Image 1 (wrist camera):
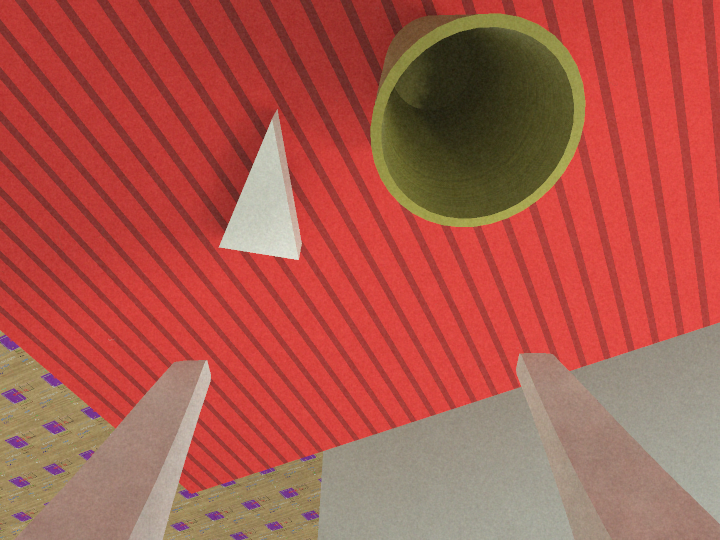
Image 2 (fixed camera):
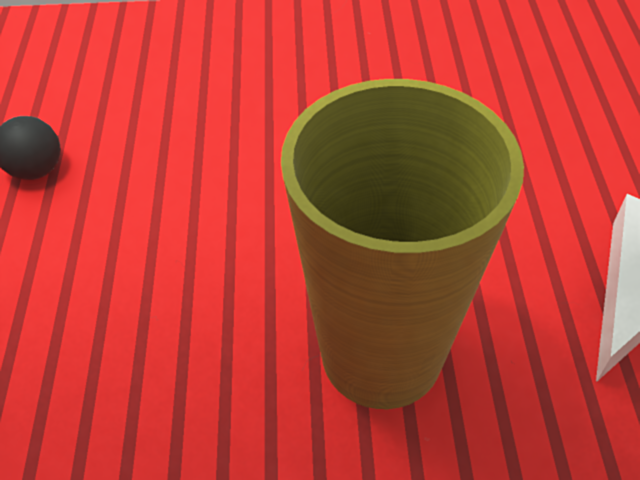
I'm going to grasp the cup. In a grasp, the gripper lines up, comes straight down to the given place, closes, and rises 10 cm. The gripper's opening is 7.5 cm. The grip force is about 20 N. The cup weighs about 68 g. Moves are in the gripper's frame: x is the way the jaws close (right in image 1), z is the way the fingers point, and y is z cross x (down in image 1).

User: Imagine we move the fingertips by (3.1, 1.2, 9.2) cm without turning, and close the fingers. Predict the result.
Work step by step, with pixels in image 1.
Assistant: Open fingertips: (345, 229) and (525, 225)
Their height above the table: 9.0 cm
Way in: clear.
Between the pads: nothing. They close 0.9 cm to the side of it.
Answer: The fingers miss it, and close on air.
